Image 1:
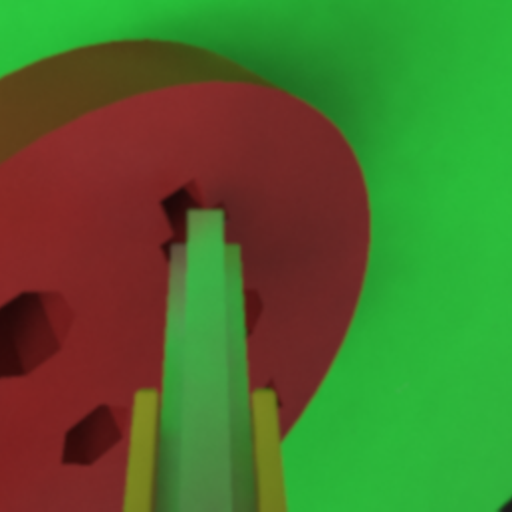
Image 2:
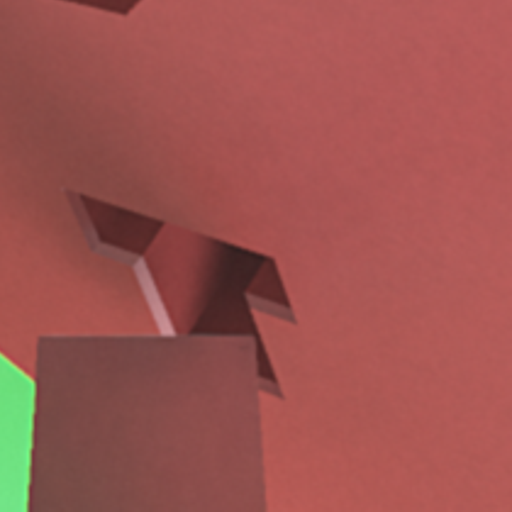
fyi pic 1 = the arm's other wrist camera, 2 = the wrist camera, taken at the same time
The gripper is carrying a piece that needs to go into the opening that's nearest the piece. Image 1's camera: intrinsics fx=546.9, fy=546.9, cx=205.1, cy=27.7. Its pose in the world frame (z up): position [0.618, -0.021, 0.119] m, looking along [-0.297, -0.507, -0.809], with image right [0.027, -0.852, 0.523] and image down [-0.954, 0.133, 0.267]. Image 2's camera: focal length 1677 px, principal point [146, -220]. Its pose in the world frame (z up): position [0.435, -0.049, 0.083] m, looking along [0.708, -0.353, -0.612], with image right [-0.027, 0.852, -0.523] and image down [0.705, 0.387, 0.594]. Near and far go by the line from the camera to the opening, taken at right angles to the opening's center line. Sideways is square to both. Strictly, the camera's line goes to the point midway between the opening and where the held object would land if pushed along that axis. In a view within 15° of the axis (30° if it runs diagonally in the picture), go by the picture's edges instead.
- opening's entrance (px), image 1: [189, 216]
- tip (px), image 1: [205, 231]
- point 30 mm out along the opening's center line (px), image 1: [275, 310]
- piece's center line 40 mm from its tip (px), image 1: [205, 463]
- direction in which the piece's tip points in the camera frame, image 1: [0.00, -0.52, 0.86]
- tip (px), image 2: [146, 400]
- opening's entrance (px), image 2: [196, 302]
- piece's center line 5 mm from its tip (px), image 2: [146, 465]
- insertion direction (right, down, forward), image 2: [0.52, -0.59, 0.61]
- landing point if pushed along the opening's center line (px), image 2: [201, 314]
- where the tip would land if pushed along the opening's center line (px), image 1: [187, 212]

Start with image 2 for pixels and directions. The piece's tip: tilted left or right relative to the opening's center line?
left

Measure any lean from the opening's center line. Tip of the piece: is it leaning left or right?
Left.

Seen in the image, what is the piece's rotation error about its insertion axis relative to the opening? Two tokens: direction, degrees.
clockwise 15

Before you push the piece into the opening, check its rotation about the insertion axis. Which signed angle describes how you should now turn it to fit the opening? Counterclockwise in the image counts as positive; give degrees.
+15°

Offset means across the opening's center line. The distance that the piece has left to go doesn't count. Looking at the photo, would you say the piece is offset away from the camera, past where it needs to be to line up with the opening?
Yes

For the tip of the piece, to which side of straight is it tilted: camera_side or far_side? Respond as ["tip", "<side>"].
["tip", "far_side"]

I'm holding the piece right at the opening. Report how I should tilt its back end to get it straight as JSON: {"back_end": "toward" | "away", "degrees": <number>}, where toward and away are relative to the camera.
{"back_end": "away", "degrees": 22}

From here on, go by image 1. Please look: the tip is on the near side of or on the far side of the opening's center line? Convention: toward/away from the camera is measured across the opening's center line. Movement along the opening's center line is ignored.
near side
